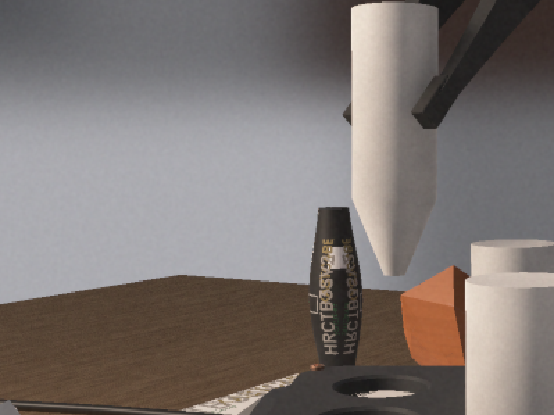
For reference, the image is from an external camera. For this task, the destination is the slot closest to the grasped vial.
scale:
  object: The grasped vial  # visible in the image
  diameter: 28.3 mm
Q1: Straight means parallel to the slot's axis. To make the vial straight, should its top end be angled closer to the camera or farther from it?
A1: It should be angled closer to the camera.
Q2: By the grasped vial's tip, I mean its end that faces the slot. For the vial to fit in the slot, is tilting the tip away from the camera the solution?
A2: Yes
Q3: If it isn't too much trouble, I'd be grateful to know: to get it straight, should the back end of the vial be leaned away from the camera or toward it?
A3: Toward
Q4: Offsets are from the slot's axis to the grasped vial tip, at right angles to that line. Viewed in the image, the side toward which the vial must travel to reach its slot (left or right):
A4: Left
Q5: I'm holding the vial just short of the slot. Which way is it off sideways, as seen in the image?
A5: Right.
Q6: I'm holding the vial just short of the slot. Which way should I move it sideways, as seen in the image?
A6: Left.
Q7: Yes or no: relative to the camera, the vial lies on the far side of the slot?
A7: Yes
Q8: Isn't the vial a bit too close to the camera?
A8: No
